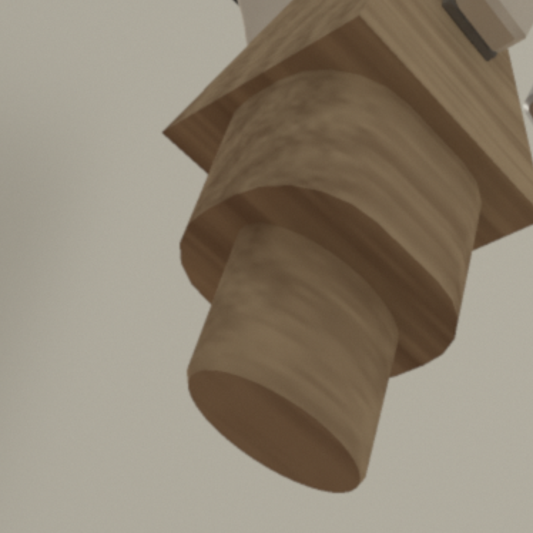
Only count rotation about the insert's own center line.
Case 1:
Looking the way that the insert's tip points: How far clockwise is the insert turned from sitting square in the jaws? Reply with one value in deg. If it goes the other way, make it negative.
+2.1
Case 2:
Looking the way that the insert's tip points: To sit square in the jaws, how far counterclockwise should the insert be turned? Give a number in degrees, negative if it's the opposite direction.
+2.1
